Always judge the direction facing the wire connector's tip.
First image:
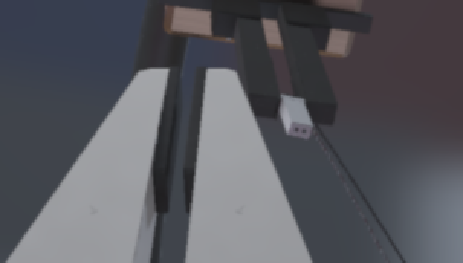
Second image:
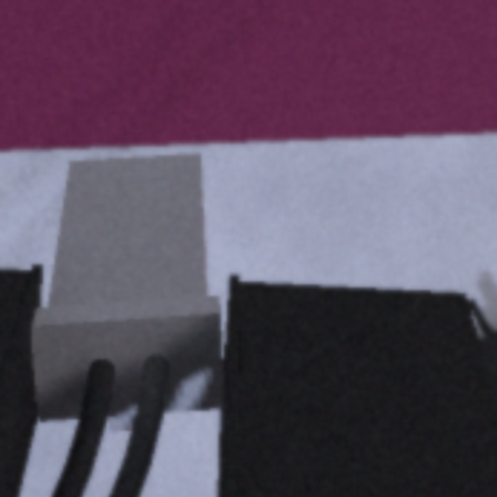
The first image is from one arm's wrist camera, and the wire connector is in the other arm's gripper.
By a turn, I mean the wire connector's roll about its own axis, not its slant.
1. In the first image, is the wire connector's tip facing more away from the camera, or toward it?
toward
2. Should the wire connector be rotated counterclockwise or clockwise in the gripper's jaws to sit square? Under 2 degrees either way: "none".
counterclockwise
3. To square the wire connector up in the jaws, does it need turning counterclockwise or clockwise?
counterclockwise
